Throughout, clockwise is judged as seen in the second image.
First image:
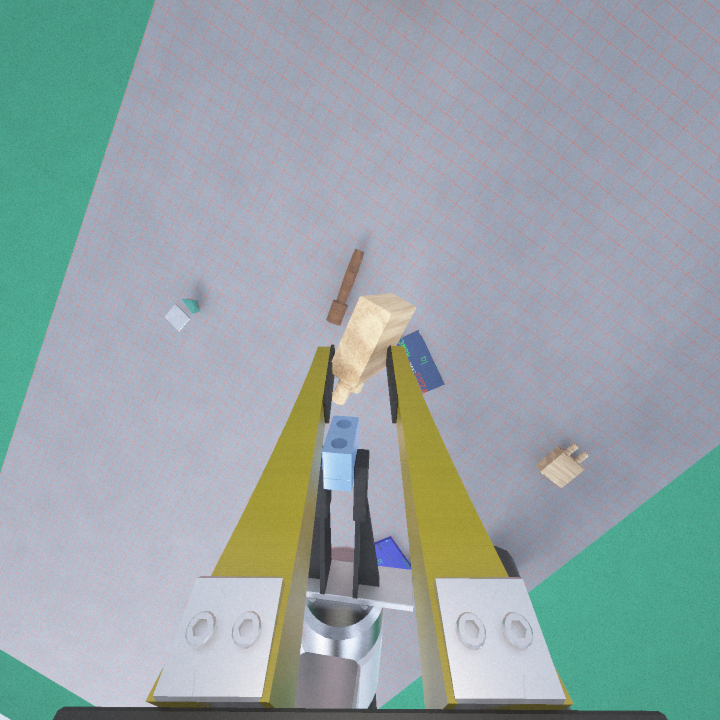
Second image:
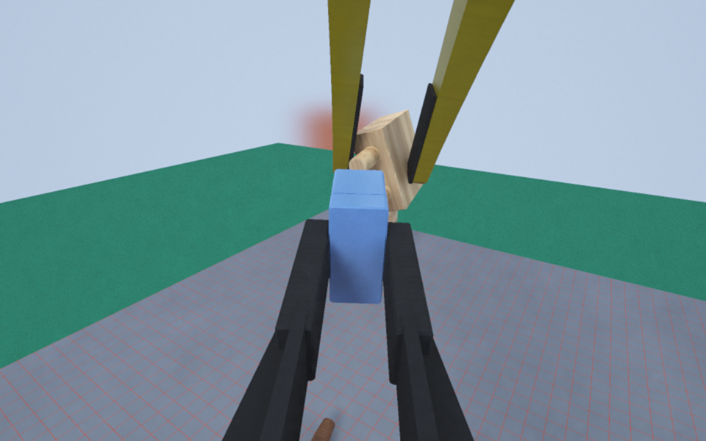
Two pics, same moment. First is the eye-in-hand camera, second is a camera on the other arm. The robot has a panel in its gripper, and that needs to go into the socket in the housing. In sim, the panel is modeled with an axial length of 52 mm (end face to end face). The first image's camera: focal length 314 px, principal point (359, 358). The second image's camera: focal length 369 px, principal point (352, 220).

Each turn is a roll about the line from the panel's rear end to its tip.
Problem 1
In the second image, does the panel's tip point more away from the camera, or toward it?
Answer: toward
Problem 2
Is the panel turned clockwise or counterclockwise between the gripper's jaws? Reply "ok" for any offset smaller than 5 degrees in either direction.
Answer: counterclockwise
